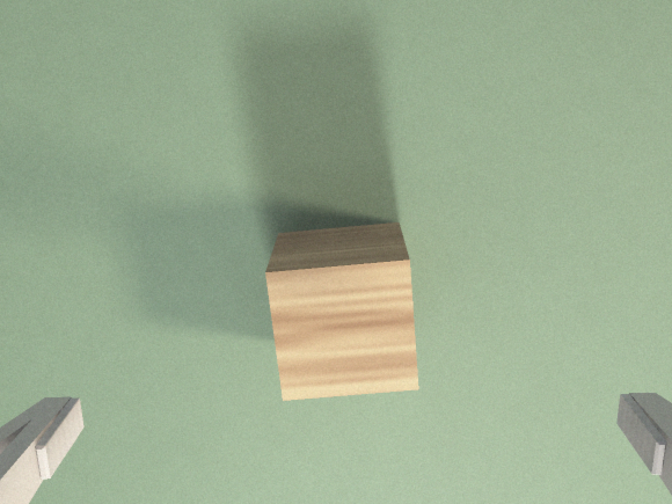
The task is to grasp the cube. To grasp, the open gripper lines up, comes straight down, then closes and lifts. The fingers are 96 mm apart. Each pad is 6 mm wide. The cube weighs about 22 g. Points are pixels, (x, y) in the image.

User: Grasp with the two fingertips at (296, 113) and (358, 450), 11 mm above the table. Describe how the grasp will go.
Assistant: It's held firmly, and lifts cleanly.
